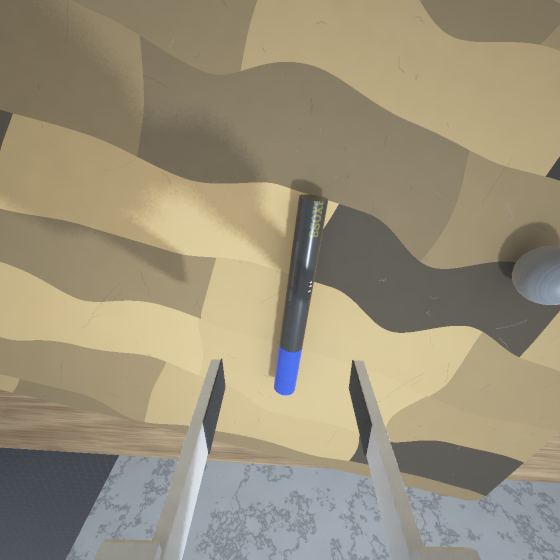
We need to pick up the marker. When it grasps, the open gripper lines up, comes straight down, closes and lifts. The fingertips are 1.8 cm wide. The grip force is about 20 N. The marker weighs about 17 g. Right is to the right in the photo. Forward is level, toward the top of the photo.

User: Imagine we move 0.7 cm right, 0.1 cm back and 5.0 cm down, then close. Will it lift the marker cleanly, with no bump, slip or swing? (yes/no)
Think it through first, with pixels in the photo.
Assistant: Open fingertips: (249, 317) and (346, 317)
Their height above the table: 1.4 cm
Way in: clear.
The fingers overlap it by 0.2 cm from their tips.
They meet a corner or a slope.
That's too steep for friction to hold.
Answer: no
